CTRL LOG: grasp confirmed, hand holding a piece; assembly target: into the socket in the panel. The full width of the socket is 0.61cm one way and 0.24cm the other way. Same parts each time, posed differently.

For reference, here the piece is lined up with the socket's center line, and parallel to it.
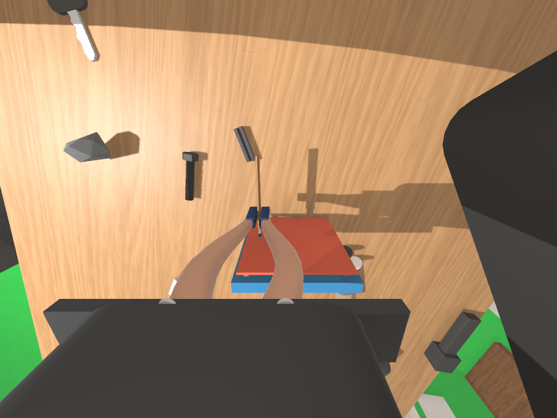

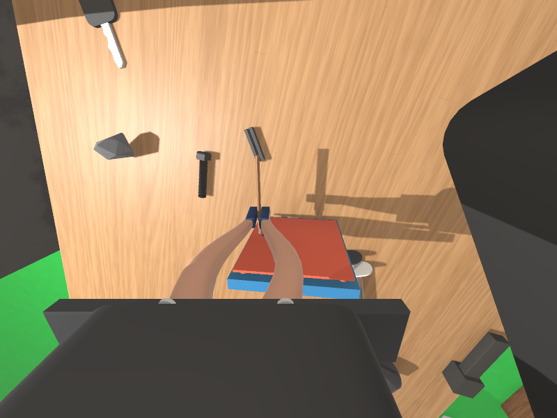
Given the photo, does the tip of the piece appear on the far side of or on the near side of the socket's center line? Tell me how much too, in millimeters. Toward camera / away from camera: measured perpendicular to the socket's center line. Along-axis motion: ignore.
near side, 2 mm
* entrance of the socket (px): (263, 234)
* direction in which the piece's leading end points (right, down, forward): [0.00, 0.93, 0.36]

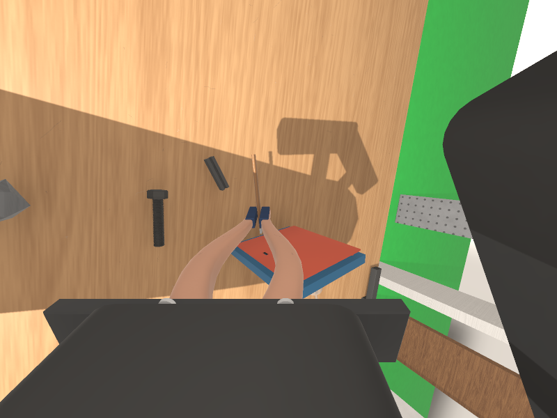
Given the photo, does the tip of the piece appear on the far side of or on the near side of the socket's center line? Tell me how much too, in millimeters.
near side, 5 mm
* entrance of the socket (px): (265, 253)
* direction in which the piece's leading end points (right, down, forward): [0.07, 0.96, 0.27]
